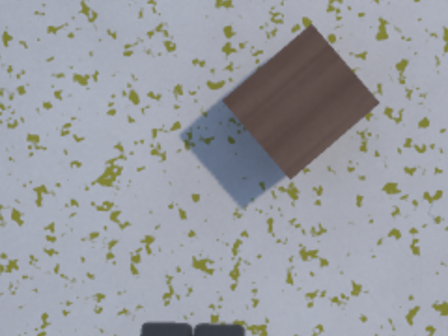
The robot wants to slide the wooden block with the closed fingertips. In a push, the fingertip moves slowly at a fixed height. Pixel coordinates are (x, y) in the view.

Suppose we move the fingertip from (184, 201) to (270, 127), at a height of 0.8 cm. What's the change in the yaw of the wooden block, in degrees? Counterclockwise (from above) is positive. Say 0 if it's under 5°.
0
